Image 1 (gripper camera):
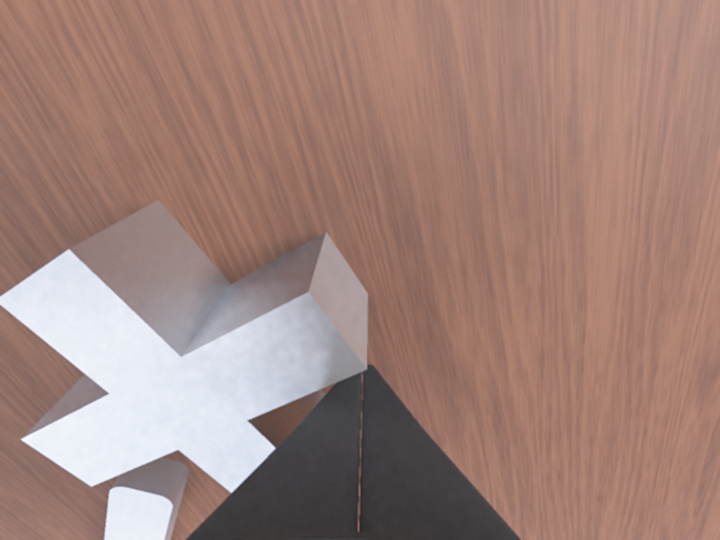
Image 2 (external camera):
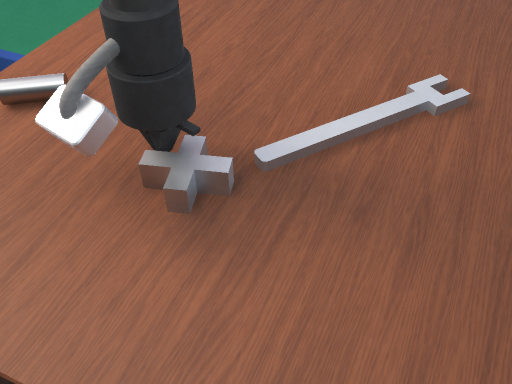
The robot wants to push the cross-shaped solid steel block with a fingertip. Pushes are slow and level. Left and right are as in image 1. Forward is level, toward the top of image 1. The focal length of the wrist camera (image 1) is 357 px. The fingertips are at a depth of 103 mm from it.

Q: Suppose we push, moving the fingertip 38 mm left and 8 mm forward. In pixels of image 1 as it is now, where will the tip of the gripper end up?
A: (228, 358)

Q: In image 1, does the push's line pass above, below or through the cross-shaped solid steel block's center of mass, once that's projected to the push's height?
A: Through it

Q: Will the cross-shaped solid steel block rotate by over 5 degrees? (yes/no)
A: no
